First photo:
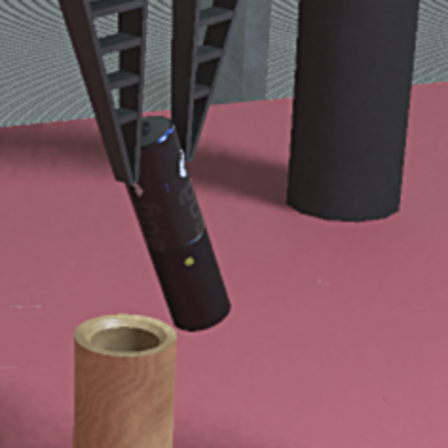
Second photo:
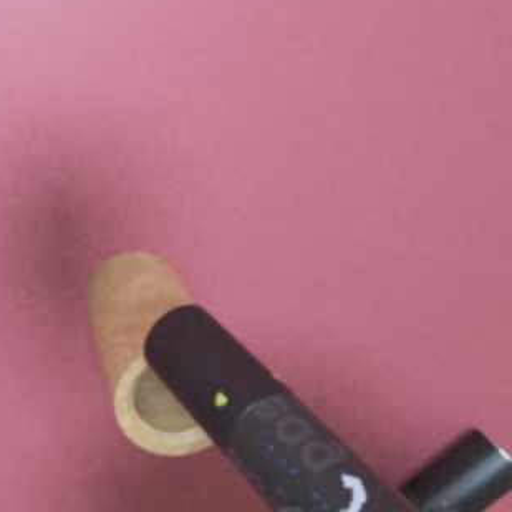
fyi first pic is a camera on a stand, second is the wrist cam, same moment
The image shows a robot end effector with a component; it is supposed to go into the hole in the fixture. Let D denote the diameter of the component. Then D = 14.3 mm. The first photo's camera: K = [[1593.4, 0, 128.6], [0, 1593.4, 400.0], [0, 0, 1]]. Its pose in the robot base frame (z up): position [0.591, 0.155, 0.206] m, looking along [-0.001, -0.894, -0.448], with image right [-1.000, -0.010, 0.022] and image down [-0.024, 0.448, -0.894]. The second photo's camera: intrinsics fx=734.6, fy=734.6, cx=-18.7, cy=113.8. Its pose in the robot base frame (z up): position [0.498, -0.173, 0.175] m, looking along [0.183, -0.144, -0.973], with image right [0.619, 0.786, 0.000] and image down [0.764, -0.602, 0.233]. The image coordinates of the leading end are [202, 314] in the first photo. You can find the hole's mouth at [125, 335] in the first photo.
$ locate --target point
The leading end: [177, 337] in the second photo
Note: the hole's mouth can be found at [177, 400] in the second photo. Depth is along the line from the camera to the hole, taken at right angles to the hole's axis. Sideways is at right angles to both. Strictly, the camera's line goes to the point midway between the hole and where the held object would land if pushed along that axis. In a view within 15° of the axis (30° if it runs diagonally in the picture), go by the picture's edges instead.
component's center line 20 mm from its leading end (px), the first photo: [178, 244]
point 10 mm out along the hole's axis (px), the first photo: [126, 296]
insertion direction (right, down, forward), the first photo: [-0.02, 0.89, 0.45]
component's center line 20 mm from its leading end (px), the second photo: [251, 416]
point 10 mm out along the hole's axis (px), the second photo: [191, 434]
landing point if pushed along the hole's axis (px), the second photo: [163, 310]
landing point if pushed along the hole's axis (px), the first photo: [200, 352]
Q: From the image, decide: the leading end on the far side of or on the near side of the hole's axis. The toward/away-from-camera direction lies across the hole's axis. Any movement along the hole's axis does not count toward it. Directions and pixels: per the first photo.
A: near side
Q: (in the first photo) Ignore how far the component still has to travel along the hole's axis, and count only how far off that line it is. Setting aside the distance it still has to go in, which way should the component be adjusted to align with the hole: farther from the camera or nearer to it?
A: Farther
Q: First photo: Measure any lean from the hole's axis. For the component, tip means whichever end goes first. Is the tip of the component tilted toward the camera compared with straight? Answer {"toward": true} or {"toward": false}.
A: {"toward": false}
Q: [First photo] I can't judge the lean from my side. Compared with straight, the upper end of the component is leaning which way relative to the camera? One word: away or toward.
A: toward
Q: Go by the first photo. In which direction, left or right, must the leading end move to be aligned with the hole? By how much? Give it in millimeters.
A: 18 mm left
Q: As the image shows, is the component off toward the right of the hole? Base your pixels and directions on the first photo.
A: Yes
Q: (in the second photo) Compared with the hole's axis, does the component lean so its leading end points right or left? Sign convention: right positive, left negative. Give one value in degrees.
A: -14.8
